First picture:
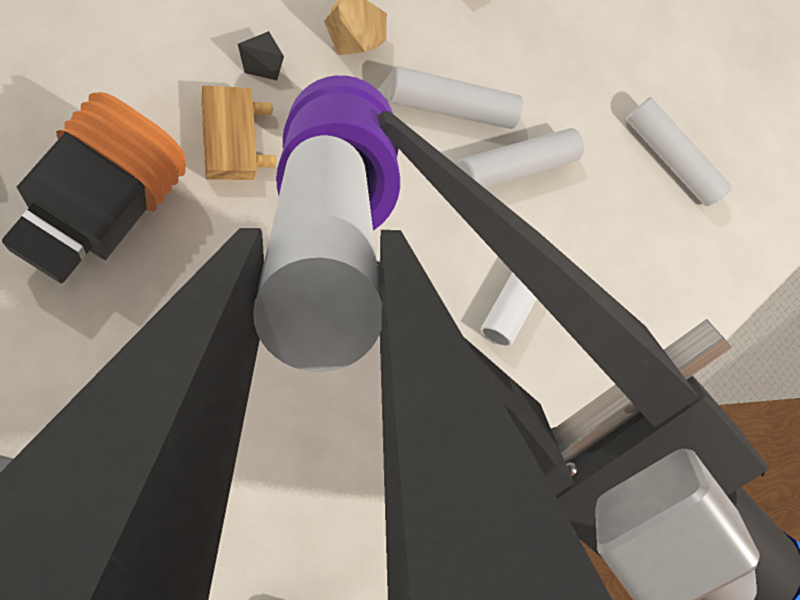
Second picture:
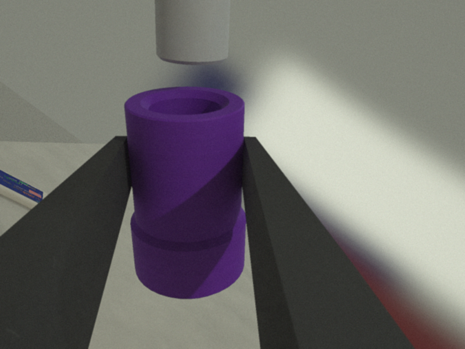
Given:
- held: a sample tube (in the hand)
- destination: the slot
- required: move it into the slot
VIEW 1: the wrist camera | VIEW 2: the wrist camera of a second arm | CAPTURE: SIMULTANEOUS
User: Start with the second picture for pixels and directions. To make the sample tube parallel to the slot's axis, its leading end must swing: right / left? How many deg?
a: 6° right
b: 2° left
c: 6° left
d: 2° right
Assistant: d
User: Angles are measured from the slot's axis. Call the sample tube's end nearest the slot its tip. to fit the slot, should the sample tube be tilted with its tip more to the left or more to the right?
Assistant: right
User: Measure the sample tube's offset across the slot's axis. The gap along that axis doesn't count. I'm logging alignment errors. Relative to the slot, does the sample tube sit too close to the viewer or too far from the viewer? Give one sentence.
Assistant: It sits too far from the viewer.
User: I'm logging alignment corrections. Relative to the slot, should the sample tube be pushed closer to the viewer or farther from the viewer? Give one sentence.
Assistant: It should be pushed closer to the viewer.
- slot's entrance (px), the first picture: [338, 183]
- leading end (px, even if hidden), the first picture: [325, 174]
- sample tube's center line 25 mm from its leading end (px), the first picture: [324, 209]
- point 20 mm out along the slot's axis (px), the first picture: [337, 211]
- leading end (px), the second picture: [192, 58]
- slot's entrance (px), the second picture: [185, 101]
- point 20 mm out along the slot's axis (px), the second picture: [182, 20]
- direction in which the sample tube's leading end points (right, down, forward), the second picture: [-0.05, 0.90, 0.44]
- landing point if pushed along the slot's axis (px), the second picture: [193, 95]
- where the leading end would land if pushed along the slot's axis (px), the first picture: [327, 162]
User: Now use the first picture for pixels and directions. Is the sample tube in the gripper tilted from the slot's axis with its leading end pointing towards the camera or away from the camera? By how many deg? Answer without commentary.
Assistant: 1° away
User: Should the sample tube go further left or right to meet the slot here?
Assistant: right
